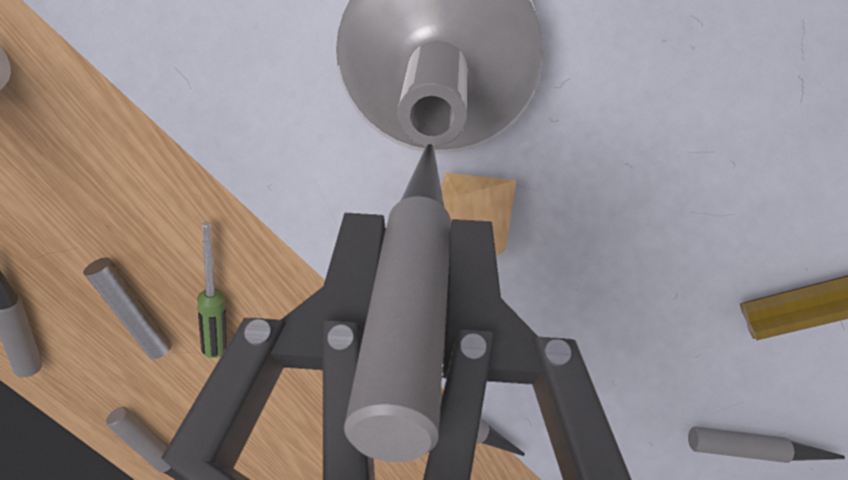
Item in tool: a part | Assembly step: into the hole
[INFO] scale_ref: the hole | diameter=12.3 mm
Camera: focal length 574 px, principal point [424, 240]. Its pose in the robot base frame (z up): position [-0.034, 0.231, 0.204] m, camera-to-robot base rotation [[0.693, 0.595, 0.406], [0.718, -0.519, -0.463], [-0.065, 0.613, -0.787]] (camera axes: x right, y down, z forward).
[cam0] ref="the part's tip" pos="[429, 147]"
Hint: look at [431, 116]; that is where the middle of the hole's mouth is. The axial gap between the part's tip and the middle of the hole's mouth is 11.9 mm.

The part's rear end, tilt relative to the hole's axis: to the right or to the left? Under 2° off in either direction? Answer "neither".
neither
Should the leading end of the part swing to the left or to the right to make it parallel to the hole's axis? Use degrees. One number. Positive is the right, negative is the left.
-0.5
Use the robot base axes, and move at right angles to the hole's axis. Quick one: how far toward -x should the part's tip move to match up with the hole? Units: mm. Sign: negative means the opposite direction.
+2.5
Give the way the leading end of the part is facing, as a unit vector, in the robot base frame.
[0.01, 0.01, -1.00]
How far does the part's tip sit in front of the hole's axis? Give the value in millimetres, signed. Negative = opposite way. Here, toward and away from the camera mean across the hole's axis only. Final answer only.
-3.3
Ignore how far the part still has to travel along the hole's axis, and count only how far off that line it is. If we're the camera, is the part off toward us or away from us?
away from us
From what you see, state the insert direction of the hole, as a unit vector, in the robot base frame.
[0.00, 0.00, -1.00]
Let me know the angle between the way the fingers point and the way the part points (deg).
25.9°
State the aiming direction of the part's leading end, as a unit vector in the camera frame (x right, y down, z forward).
[0.07, -0.61, 0.79]
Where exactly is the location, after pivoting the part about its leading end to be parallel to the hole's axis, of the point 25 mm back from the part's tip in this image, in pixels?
[423, 200]
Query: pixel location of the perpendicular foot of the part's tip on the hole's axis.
[429, 136]
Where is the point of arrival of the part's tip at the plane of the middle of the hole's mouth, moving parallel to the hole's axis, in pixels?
[432, 127]
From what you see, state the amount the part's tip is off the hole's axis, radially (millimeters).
3.3 mm
